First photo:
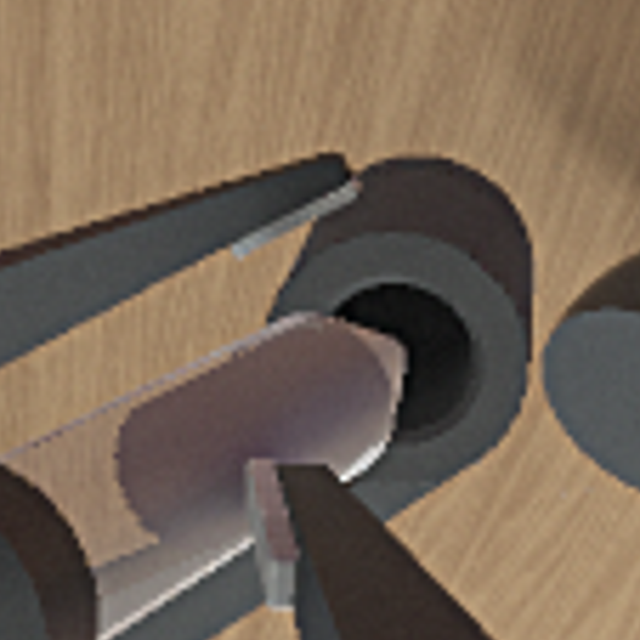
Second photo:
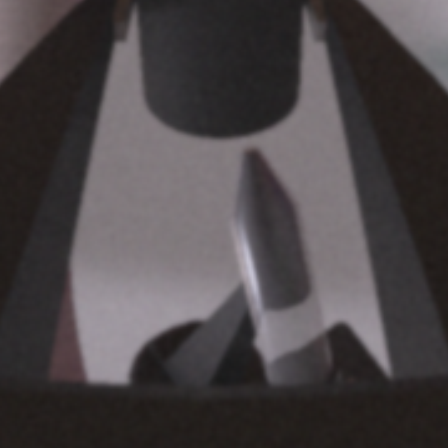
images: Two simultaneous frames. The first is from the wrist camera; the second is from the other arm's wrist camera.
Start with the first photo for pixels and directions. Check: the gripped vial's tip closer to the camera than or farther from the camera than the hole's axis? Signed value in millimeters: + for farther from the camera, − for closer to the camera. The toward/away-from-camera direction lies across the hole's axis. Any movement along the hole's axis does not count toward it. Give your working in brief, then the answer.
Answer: The first photo: leading end at [388, 356], hole at [394, 361]
The second photo: leading end at [250, 150], hole at [221, 90]
Let g be the gap along the axis, d the offset away from the first photo's camera, and s the offset to the right in the first photo
s ≈ -0.9 mm
In the first photo it looks -0.4 mm out along the axis: 0.34 g + 0.94 d + 0.01 s = -0.4
In the second photo it looks 14.7 mm out along the axis: 0.81 g + 0.4 d - 0.43 s = 14.7
Solving: g = 21.8 mm, d = -8.3 mm
=> -8.3
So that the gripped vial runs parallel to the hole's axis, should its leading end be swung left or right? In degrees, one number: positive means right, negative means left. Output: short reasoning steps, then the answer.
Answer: Leading end at [388, 356]
50 mm back along its center line: [136, 500]
If it were straight, that would be at [334, 539]
The difference has a component of 205.0 px left
At about 11.15 px/mm, that's 205.0 / 11.15 = 18.4 mm
Its rear end leans asin(18.4 / 50) = 22° that way, so its leading end points right
=> -22
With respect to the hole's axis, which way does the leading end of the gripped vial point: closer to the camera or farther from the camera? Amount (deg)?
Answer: 4° closer
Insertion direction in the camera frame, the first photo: [0.26, -0.42, 0.87]
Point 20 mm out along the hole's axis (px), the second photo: [223, 158]
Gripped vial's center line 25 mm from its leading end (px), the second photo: [270, 237]
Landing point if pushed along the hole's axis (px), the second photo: [250, 77]
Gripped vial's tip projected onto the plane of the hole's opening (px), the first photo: [404, 300]
